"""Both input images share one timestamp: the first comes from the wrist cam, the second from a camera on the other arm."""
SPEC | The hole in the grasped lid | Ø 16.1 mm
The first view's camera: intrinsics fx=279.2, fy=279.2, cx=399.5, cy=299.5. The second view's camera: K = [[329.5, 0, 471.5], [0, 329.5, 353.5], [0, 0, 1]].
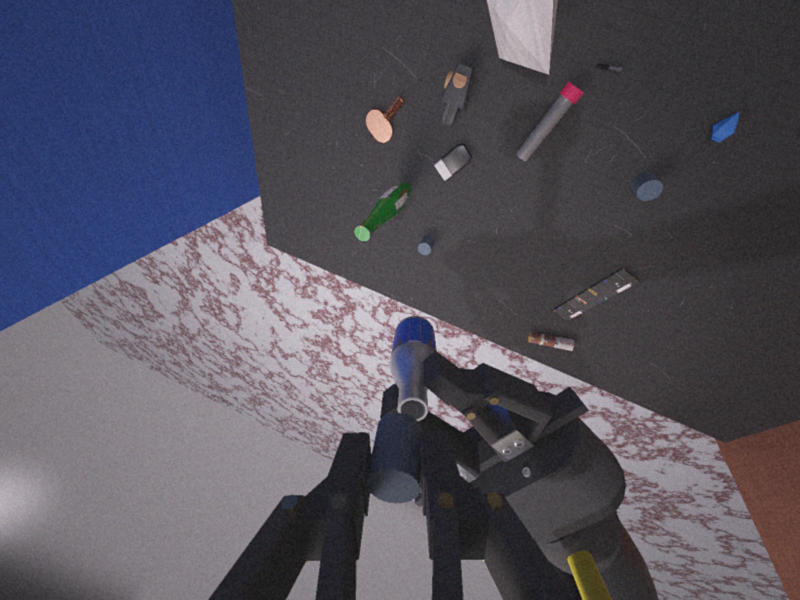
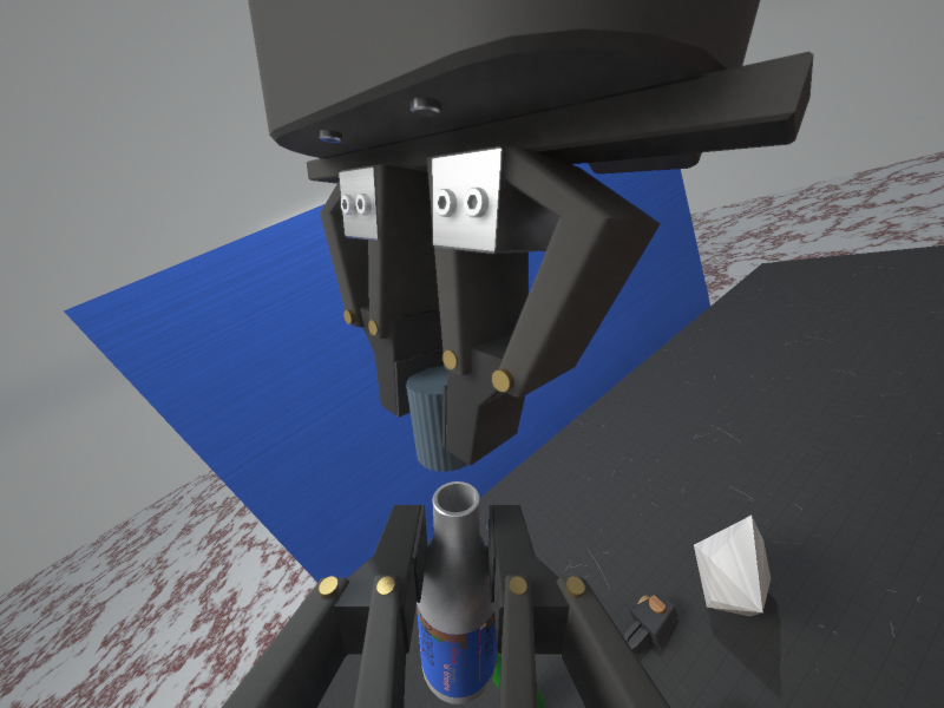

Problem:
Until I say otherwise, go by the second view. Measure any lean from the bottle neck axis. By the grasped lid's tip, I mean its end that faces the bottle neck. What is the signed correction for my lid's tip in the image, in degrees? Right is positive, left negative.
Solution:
-4°

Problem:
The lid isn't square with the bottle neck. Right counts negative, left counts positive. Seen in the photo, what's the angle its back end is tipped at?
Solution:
4°

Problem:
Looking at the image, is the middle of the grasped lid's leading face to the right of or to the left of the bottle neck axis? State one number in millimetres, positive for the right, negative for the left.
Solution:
-2.3

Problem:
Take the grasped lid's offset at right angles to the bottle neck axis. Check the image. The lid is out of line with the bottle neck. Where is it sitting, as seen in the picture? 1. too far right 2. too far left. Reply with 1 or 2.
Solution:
2

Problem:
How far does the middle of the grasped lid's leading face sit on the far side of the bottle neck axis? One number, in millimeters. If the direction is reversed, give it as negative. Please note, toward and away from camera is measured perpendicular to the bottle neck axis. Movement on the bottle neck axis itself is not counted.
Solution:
5.8

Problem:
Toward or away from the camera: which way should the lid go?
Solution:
Toward the camera

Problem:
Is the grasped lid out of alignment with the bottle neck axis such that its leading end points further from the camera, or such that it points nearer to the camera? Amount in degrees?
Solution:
1° further
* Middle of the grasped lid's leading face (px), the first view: (399, 428)
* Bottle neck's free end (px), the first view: (412, 410)
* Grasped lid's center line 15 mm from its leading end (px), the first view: (396, 458)
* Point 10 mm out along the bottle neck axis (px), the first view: (412, 425)
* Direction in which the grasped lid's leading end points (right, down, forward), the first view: [0.09, -0.42, 0.90]
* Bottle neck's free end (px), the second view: (456, 497)
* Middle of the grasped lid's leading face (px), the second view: (448, 450)
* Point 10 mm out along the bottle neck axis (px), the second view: (455, 472)
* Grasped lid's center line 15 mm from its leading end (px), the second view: (443, 411)
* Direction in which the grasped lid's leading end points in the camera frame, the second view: [0.07, 0.93, 0.35]
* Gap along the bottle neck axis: 14.1 mm
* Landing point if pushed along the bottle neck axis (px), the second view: (449, 485)
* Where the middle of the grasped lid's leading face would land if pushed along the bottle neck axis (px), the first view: (401, 406)

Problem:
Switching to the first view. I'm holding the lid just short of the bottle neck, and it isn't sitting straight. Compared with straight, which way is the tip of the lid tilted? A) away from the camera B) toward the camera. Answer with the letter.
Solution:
B

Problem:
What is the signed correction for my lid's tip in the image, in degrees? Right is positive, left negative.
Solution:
-2°

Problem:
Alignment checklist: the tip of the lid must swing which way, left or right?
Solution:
left
